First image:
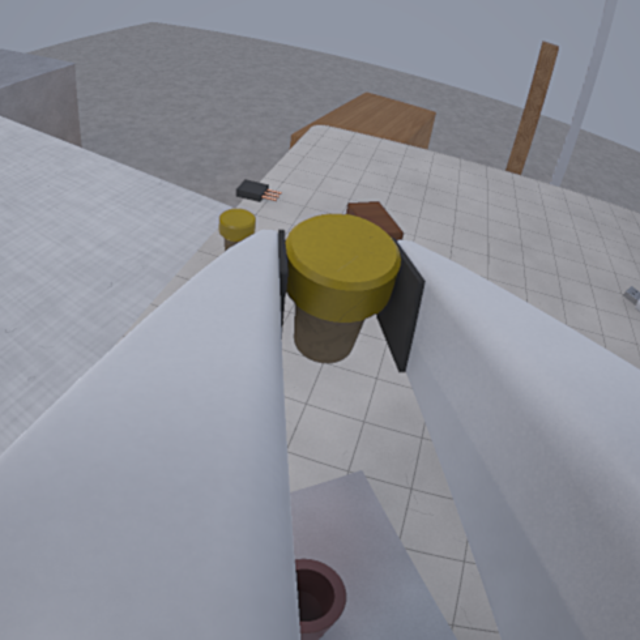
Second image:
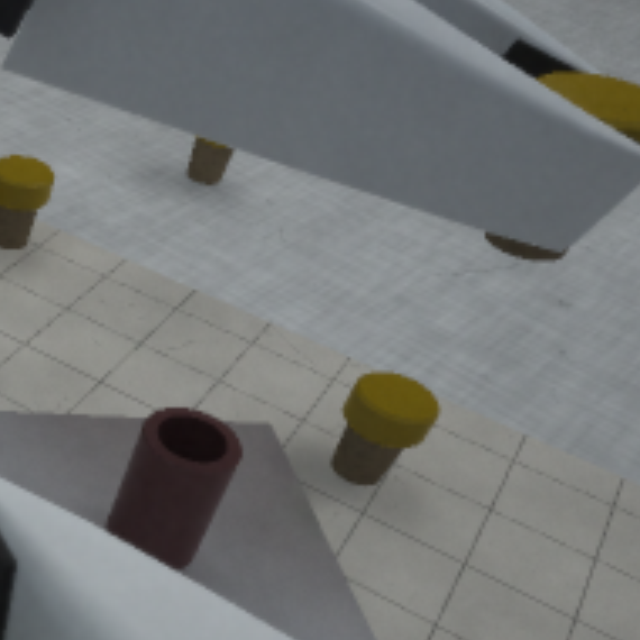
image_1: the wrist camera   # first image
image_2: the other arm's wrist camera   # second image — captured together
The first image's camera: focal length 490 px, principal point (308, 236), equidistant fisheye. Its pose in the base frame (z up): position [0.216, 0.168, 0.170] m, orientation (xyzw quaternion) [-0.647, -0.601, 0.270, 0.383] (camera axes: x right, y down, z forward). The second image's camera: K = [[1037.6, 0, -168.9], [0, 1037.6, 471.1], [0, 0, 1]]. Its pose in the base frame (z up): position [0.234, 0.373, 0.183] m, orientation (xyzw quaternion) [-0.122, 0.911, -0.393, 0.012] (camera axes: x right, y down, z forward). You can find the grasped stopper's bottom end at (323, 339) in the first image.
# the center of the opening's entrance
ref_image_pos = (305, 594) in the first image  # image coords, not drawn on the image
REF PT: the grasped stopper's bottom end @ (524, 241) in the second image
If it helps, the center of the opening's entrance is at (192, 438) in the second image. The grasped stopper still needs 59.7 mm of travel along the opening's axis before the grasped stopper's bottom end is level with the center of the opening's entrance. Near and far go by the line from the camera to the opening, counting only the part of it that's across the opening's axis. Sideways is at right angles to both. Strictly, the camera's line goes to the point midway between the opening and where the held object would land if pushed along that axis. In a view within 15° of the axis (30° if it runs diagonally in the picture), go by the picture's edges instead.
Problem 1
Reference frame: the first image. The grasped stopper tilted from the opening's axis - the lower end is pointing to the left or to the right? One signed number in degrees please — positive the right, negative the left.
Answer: -1.5
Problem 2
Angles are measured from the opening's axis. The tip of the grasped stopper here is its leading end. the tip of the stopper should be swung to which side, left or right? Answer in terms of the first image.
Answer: right
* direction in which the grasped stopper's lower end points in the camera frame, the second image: [0.00, 0.73, 0.68]
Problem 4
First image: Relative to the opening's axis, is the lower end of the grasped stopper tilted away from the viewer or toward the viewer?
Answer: away
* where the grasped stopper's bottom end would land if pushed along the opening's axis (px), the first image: (297, 472)
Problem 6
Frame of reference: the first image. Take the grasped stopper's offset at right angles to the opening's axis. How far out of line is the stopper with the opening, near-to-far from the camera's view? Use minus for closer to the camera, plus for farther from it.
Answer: +37 mm
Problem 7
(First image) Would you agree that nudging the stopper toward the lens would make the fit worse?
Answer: No
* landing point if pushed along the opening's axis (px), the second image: (375, 484)
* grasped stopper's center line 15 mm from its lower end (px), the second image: (566, 161)
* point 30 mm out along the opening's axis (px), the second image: (239, 327)
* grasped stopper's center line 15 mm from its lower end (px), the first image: (335, 289)
